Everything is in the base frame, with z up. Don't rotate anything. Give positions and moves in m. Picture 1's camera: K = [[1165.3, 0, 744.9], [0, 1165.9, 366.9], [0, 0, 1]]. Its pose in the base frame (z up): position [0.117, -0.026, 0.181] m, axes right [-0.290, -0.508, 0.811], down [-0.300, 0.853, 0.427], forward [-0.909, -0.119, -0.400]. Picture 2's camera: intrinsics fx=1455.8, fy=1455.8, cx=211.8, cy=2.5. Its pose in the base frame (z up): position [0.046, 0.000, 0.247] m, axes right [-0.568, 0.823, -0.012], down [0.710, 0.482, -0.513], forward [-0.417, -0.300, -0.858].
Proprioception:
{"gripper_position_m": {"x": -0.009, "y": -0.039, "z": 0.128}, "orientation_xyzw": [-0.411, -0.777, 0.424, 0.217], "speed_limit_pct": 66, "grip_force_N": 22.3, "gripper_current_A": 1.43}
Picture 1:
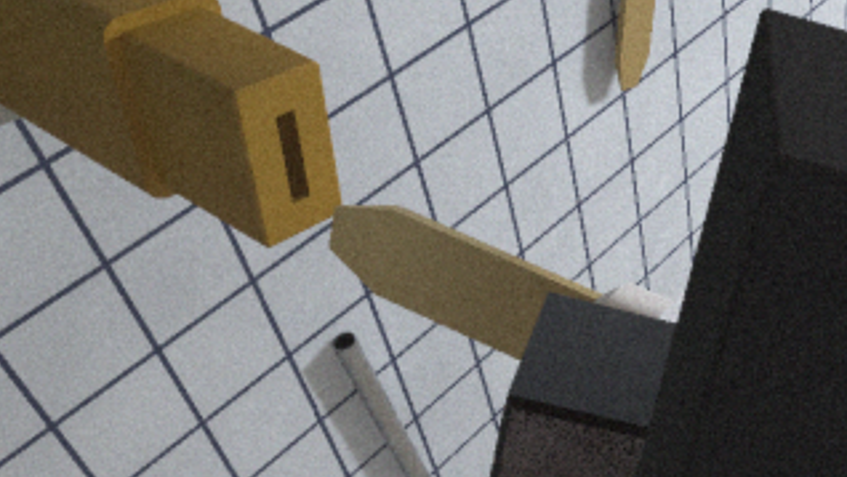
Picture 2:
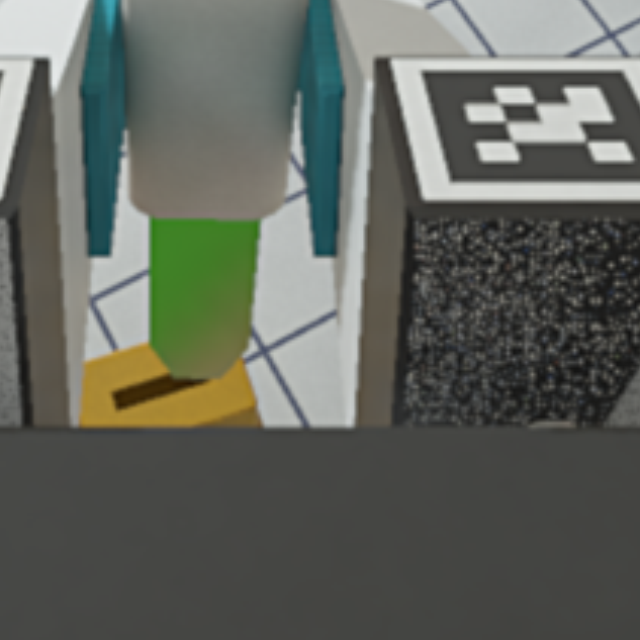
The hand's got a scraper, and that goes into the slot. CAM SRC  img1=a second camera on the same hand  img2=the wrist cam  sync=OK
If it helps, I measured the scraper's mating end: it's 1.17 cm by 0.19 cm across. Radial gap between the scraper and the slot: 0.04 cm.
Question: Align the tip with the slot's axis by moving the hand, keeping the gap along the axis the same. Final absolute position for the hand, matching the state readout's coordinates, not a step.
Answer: {"x": -0.008, "y": -0.044, "z": 0.128}
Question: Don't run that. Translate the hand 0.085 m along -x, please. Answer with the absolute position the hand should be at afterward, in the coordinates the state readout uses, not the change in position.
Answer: {"x": -0.094, "y": -0.039, "z": 0.128}
